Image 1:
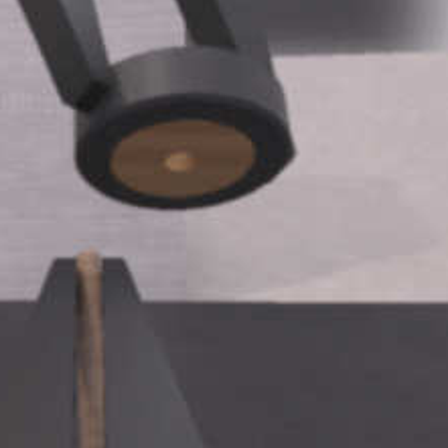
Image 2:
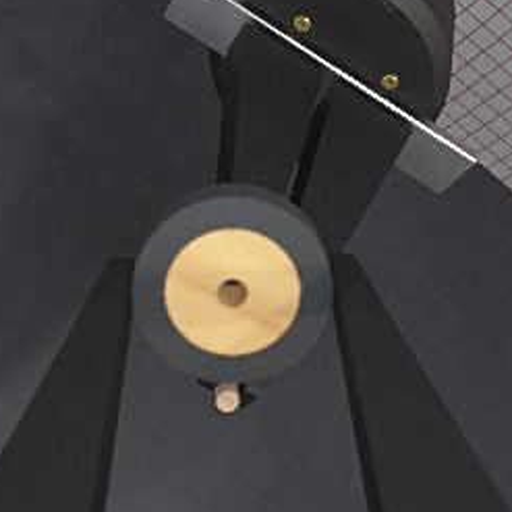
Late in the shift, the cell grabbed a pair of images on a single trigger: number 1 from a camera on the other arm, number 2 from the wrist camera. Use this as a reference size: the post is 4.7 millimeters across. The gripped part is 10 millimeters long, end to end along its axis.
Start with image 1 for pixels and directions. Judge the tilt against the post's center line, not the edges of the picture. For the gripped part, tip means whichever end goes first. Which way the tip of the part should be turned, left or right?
It should be turned to the right.

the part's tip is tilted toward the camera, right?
yes

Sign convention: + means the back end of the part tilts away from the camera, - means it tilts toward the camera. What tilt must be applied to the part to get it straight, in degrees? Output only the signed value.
-3.3

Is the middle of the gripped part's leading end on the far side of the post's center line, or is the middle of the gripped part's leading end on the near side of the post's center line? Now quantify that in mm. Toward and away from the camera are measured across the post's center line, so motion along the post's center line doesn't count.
near side, 24.7 mm

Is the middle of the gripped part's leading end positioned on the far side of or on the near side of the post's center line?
near side

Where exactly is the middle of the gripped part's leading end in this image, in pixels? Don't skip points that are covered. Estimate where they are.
(182, 162)

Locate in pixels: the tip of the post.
(88, 255)

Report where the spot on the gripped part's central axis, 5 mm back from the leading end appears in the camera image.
(180, 137)

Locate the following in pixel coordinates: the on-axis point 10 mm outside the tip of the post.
(86, 209)

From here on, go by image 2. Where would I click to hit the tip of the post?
(227, 401)

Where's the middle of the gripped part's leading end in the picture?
(232, 273)

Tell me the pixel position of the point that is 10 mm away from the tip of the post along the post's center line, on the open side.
(230, 427)

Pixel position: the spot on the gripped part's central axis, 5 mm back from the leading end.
(232, 283)

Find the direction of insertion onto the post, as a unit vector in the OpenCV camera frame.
[-0.07, -0.23, 0.97]

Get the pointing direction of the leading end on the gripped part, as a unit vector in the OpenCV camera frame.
[-0.01, -0.26, 0.97]

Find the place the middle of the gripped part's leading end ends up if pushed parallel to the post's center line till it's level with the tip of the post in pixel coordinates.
(230, 262)

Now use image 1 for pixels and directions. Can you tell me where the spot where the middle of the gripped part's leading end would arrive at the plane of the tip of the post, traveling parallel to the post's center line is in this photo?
(185, 193)
